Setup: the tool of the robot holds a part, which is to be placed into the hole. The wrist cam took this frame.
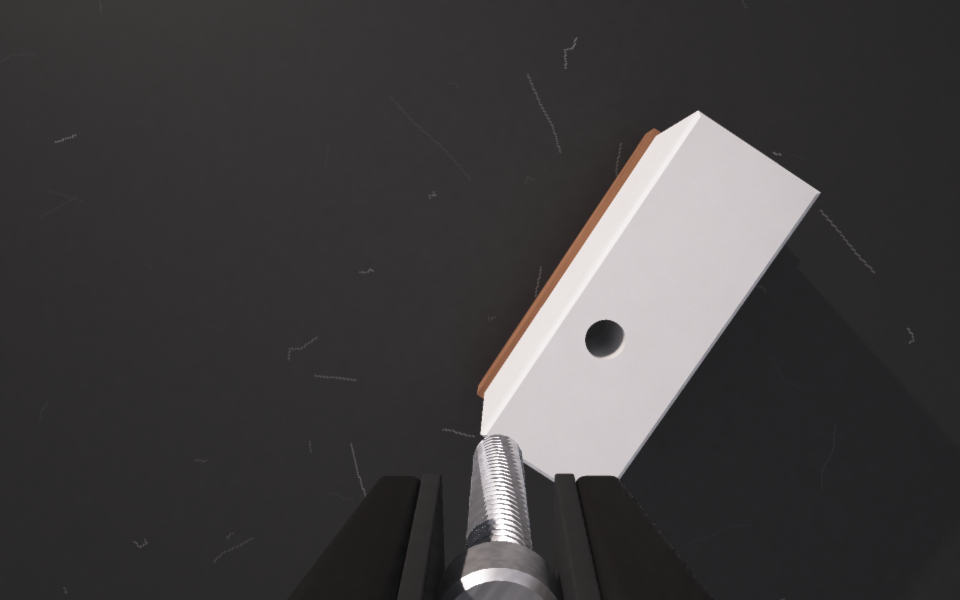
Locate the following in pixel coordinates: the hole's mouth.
(605, 339)

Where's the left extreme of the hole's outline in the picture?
(585, 339)

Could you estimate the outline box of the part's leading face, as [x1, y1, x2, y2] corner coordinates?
[474, 433, 521, 479]

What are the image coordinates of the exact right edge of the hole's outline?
(625, 339)

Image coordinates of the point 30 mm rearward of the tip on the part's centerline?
(498, 585)

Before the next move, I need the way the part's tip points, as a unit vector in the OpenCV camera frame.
[0.02, -0.11, 0.99]

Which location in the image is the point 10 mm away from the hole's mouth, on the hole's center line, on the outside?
(615, 350)

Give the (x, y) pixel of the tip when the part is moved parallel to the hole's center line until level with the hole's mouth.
(498, 393)

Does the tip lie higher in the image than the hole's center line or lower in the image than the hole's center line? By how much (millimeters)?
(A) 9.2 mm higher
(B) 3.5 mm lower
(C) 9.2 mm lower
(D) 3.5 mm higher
C

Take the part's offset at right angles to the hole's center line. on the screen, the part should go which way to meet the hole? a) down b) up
b

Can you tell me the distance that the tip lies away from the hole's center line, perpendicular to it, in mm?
20.1 mm
